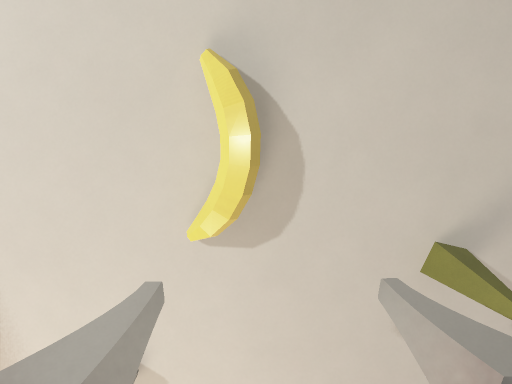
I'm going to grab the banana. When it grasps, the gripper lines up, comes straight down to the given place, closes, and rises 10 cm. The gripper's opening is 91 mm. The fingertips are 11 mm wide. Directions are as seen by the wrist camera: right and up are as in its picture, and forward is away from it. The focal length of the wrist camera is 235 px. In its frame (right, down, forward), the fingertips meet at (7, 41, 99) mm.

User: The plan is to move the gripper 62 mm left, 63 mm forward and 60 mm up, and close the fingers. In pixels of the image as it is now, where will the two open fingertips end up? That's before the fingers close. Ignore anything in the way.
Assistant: (109, 164) and (242, 164)

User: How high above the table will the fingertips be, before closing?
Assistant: 15 mm

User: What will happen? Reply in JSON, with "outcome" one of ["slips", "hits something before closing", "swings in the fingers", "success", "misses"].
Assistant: {"outcome": "hits something before closing"}

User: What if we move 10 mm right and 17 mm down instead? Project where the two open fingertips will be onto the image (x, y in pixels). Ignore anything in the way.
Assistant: (186, 330) and (401, 326)

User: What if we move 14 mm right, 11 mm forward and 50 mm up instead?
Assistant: (203, 171) and (397, 172)

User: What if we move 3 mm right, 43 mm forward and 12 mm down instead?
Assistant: (196, 281) and (347, 279)

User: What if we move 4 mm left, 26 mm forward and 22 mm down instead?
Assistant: (175, 311) and (346, 308)

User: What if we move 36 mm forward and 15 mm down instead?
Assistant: (189, 291) and (347, 289)

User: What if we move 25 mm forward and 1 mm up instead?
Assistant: (182, 268) and (354, 266)
